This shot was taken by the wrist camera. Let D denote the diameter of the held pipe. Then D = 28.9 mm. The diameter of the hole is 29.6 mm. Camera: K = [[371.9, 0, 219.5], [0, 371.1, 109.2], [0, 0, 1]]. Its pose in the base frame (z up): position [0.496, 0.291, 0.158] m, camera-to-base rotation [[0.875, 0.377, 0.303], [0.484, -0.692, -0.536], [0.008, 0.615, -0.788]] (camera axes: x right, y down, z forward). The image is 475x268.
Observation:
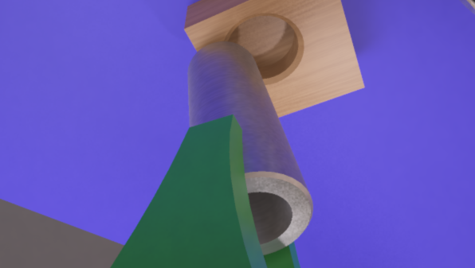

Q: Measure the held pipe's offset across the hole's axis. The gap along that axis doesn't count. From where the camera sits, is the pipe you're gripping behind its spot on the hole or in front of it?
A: Behind
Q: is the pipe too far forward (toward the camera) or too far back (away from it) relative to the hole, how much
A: too far back, 6.0 mm
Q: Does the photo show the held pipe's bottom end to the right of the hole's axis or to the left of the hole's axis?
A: left
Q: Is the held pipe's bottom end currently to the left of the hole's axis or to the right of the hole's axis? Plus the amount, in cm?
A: 1.75 cm left
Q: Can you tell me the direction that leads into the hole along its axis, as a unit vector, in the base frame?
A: [0.00, 0.00, -1.00]
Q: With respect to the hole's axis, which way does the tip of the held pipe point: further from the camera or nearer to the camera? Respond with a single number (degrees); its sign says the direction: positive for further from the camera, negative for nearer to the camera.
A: +5
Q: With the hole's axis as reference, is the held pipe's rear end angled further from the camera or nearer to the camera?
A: nearer
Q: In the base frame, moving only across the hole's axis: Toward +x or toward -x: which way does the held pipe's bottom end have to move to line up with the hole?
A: +x
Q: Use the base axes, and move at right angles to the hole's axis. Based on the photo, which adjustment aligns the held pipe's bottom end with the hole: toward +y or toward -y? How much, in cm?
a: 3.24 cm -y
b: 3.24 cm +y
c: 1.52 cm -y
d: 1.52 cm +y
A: d
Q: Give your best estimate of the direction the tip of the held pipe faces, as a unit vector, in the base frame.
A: [-0.02, -0.13, -0.99]
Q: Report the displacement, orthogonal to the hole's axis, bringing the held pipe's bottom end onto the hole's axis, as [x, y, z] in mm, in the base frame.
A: [10.5, 15.2, 0.0]
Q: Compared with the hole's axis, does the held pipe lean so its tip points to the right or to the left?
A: left
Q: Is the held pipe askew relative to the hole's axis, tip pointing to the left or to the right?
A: left
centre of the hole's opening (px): (262, 51)
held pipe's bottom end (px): (222, 74)
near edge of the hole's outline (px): (260, 18)
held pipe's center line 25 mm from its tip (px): (229, 105)
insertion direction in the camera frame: [-0.01, -0.62, 0.79]
